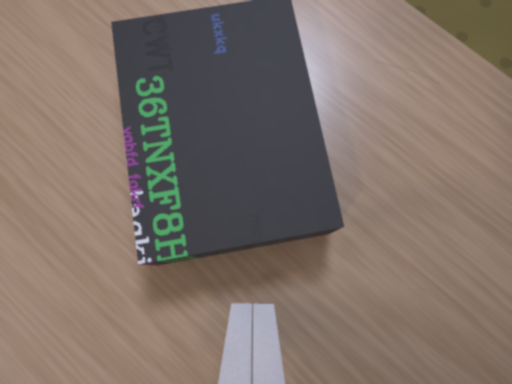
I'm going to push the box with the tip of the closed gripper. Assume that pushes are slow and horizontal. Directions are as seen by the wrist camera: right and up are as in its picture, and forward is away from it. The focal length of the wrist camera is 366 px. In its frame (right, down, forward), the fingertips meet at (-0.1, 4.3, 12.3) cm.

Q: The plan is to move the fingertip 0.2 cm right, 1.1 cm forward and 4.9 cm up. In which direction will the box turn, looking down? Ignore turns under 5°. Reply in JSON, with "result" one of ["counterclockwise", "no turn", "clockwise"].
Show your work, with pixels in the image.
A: The push goes from (252, 319) to (257, 174).
In the image, it goes mostly up.
The center of mass is at (223, 131). Projected to the push's height, it's at (224, 137).
The push's line passes right of the center of mass.
Pushing up, right of the center of mass, turns it counterclockwise.
Answer: {"result": "counterclockwise"}
